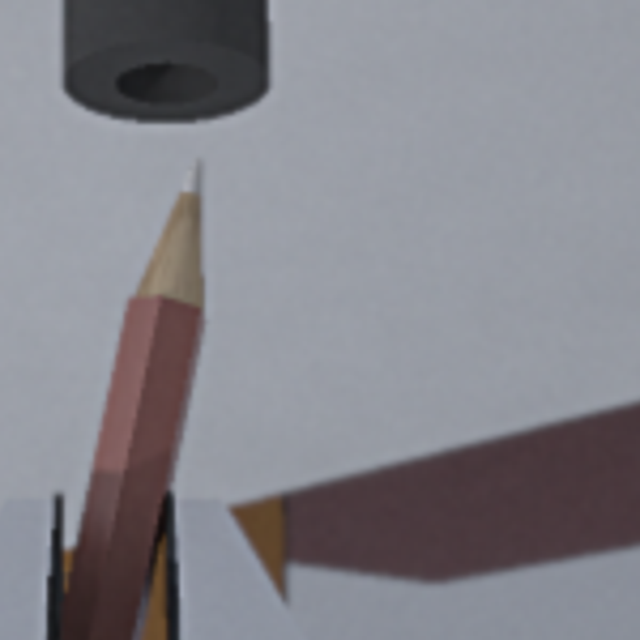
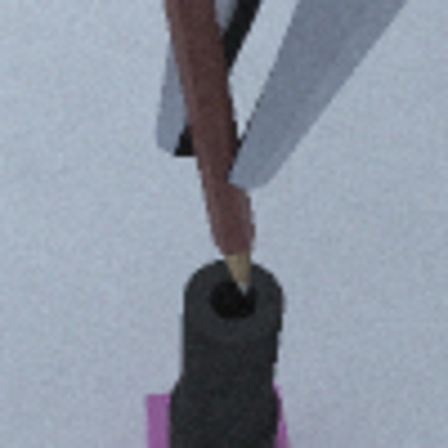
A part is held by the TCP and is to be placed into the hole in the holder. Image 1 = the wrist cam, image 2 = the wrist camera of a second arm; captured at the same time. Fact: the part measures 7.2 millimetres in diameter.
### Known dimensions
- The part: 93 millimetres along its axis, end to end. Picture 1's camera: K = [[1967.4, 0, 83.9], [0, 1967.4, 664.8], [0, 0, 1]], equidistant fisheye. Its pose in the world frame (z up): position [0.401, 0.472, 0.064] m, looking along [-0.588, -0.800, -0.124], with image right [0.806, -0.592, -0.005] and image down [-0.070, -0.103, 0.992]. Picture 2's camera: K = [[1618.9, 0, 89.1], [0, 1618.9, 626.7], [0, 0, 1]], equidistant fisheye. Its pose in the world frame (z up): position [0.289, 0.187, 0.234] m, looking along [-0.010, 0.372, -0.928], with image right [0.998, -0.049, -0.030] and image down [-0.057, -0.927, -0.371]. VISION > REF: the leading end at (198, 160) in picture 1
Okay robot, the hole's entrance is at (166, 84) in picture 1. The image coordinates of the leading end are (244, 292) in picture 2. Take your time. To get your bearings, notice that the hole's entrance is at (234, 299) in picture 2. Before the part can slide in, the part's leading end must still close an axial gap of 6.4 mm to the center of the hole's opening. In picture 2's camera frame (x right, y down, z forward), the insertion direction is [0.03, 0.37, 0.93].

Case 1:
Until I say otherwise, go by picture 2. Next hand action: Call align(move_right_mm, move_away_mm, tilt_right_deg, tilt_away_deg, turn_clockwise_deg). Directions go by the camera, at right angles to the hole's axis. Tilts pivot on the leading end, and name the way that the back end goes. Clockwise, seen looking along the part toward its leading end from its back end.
align(-1.7, 2.6, 10, -5, 0)
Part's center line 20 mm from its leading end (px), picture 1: (152, 379)
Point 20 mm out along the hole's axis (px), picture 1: (168, 305)
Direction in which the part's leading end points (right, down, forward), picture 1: [0.20, -0.97, 0.13]
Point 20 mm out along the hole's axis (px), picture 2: (239, 233)
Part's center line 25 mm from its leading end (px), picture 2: (226, 193)
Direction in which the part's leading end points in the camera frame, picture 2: [0.19, 0.47, 0.86]
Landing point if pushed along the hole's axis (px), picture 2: (242, 313)
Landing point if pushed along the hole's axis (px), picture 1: (197, 91)
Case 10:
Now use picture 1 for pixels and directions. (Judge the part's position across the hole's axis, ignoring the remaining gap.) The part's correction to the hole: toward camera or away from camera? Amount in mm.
Toward camera, 2 mm.
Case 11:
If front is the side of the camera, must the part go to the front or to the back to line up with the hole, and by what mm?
To the front, 2 mm.
